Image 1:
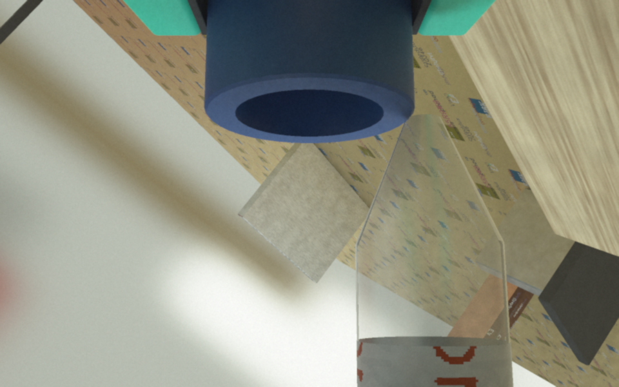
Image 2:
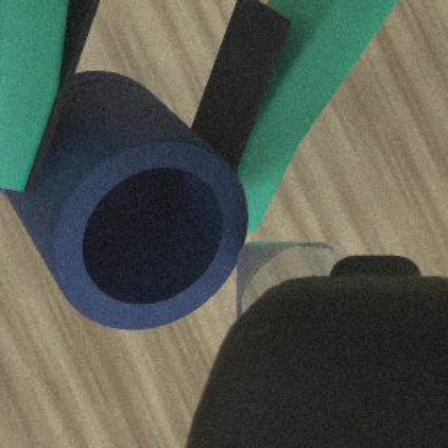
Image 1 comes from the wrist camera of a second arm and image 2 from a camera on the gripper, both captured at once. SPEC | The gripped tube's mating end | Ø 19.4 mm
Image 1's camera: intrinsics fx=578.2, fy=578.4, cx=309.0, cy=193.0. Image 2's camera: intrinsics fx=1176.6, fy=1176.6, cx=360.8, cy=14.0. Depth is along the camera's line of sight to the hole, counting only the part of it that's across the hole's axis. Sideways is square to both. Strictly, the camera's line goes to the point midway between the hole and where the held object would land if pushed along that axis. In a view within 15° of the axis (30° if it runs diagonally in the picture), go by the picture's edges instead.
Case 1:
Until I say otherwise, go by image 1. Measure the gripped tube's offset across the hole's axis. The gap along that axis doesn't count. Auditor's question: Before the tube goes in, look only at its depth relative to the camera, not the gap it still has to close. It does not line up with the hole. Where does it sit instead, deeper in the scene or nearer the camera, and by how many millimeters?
Deeper in the scene, 2.0 mm

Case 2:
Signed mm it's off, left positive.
-15.7 mm
